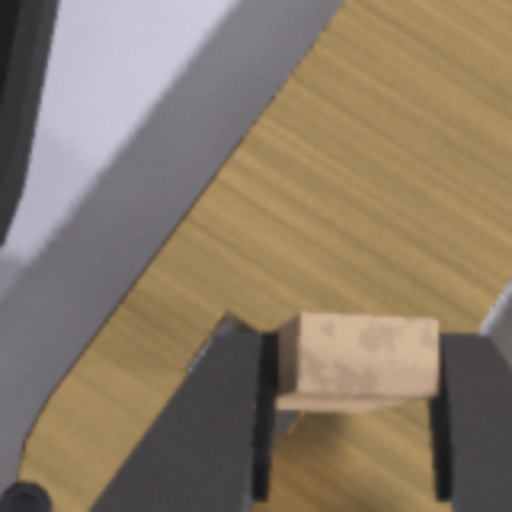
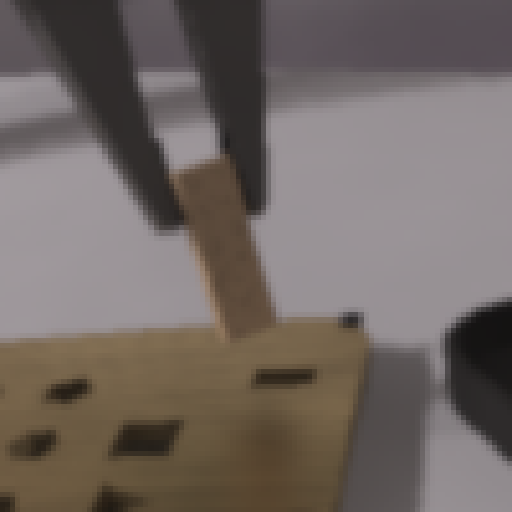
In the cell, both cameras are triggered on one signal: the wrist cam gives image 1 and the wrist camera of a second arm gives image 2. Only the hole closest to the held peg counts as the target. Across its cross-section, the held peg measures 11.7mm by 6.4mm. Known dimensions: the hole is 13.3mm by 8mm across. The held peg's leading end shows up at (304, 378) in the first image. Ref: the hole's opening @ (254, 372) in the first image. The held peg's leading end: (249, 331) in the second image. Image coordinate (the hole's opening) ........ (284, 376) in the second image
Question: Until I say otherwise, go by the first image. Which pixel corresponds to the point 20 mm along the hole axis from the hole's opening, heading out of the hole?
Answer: (261, 321)

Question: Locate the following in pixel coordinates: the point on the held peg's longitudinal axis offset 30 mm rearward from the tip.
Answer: (355, 359)

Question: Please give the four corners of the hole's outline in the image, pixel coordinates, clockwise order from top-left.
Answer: (225, 309), (325, 376), (284, 436), (183, 368)

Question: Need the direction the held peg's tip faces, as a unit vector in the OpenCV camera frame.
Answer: [-0.17, 0.23, 0.96]

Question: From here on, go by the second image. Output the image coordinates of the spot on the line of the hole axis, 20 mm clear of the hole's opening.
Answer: (271, 288)

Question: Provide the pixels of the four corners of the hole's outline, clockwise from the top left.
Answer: (257, 370), (317, 366), (312, 383), (250, 387)

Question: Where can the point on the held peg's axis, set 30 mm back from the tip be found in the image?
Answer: (207, 193)

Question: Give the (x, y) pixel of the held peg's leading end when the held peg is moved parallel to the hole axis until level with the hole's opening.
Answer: (257, 378)

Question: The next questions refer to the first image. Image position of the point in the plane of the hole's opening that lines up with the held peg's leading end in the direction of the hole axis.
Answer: (298, 403)

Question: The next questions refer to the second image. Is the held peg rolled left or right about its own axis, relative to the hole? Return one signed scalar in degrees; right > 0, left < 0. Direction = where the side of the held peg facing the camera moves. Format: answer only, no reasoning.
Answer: 33

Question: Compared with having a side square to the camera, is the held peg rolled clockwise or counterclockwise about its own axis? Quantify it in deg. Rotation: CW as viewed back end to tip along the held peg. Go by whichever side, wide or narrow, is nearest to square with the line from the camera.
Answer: Unclear from this view: somewhere between 19° clockwise and 24° counterclockwise. I'd look again from closer, or from another side.

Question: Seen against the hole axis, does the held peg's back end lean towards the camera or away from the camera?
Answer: Away

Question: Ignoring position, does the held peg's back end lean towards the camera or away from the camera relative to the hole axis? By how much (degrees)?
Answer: Away, 9°

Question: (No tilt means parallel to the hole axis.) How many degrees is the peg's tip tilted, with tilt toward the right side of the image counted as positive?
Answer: 8°

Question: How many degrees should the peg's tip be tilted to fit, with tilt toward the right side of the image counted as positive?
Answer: -8°
